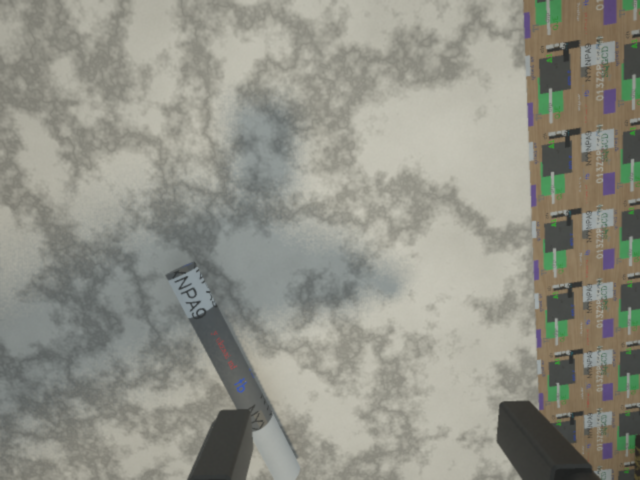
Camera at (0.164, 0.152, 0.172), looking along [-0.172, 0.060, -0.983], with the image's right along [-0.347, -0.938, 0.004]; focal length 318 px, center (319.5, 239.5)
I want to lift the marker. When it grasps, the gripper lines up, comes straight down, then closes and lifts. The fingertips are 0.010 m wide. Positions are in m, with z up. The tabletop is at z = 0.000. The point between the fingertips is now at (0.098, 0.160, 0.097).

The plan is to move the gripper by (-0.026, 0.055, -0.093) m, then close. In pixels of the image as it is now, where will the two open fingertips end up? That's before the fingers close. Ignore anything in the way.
(214, 372) and (327, 368)

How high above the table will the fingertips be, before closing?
0.004 m

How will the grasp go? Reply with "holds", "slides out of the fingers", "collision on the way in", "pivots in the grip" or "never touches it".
holds
